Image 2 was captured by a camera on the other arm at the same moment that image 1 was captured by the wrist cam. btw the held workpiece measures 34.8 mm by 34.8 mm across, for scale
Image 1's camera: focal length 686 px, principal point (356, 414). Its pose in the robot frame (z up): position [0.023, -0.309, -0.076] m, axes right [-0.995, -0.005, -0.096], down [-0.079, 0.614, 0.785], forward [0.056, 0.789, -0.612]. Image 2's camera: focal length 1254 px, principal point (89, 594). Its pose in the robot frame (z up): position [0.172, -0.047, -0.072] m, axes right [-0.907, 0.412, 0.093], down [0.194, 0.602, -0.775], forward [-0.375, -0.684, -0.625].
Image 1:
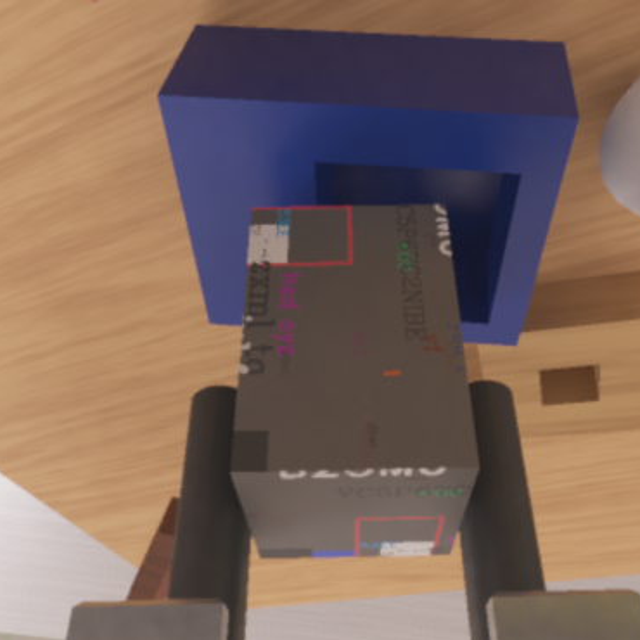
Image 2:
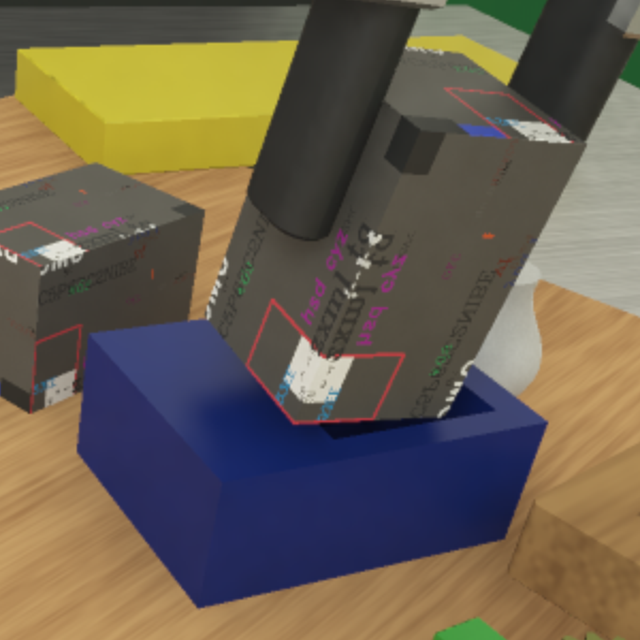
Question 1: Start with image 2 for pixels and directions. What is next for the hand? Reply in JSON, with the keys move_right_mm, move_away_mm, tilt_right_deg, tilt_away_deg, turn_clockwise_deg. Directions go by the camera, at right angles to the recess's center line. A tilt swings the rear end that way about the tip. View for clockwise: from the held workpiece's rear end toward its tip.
{"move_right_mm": 7.6, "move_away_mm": 9.5, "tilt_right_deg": -9, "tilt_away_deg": 0, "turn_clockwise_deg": 0}
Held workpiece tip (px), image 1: (349, 273)
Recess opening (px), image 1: (410, 251)
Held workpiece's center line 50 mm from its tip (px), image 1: (354, 500)
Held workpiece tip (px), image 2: (322, 365)
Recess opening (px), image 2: (361, 376)
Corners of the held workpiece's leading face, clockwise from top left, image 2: (203, 315), (347, 315), (444, 416), (293, 424)
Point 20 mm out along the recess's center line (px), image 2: (385, 281)
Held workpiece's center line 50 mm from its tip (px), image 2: (434, 108)
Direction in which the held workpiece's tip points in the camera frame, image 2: [-0.24, 0.72, 0.65]
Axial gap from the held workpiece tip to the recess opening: 5.3 mm
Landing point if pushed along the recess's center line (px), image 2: (317, 390)
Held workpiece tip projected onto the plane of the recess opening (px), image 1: (351, 256)
